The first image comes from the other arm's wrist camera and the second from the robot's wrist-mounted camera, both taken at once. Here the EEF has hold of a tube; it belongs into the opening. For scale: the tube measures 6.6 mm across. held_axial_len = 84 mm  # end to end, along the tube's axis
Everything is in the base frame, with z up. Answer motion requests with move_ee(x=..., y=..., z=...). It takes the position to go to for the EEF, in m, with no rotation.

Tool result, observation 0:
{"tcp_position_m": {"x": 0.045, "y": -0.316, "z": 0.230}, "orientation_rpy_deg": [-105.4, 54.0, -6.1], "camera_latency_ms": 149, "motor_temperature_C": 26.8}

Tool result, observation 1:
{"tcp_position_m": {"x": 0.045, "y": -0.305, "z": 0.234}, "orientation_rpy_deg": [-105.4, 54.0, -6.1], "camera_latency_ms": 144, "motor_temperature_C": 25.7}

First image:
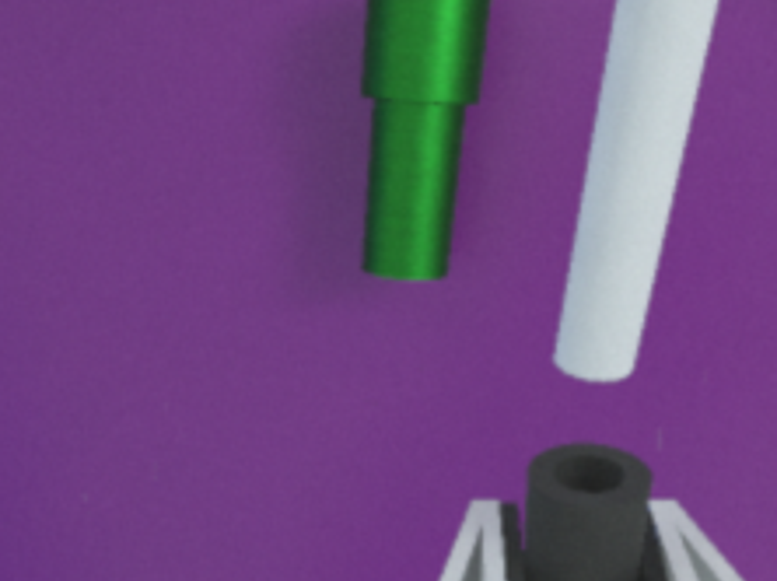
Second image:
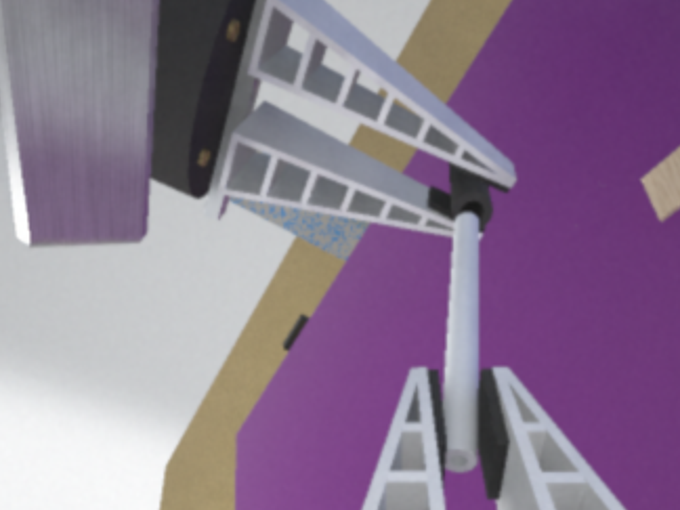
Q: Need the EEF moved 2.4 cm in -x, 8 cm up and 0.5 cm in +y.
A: move_ee(x=0.021, y=-0.300, z=0.314)
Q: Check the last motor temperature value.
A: 25.7 C
